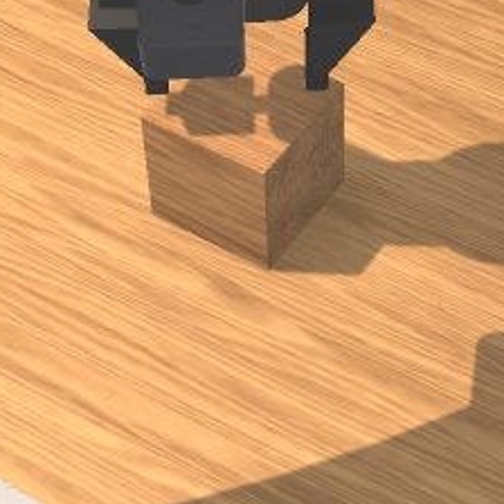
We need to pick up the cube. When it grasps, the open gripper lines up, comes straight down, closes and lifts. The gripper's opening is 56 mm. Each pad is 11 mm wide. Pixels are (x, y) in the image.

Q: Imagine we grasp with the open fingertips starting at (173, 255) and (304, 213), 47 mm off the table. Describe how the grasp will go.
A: The fingers miss it, and close on air.
